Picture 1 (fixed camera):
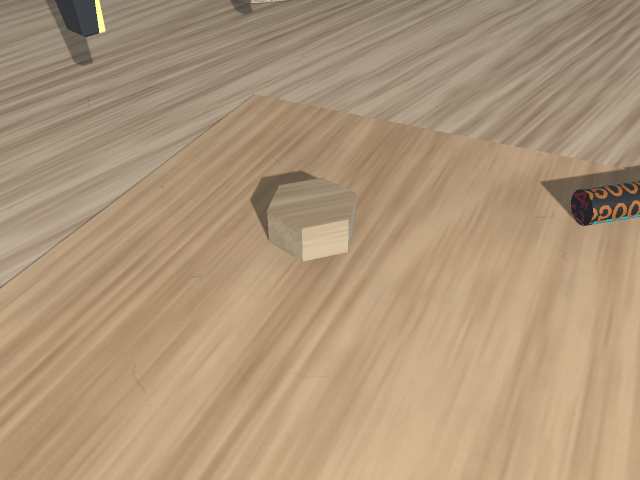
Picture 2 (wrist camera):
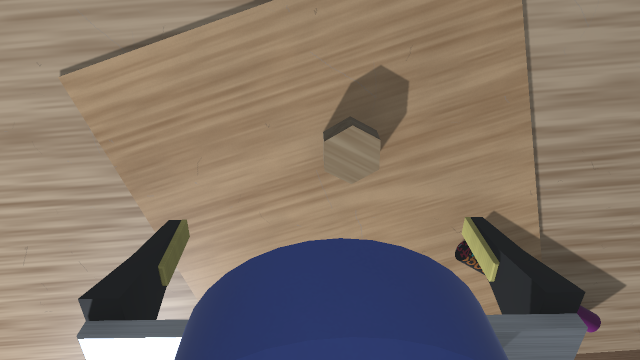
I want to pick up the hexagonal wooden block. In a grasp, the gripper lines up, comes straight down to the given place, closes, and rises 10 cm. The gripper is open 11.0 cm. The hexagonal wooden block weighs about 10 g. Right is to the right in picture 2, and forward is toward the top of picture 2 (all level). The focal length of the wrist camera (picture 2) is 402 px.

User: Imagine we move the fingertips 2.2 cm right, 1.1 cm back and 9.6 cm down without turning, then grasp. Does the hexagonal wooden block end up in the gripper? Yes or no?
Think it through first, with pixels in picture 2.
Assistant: Open fingertips: (267, 153) and (443, 152)
Their height above the table: 1.0 cm
Way in: clear.
The fingers overlap it by 0.6 cm from their tips.
Width at the pads: 3.4 cm
Once gripped, the pads press on it head-on.
Weight: about 10 g
Center of mass: (350, 150), 0.1 cm horizontally from the middle of where it's gripped
The pads can hold that.
Answer: Yes
